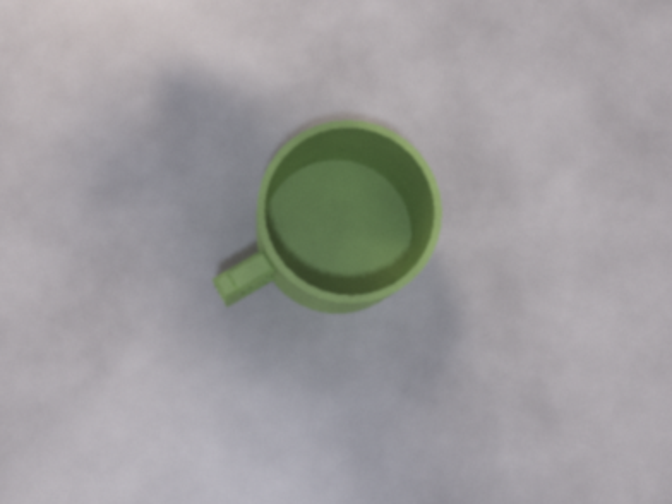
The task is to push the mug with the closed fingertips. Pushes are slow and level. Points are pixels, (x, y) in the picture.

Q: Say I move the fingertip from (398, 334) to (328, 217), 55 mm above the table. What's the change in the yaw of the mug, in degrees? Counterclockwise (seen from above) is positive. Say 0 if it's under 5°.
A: 0
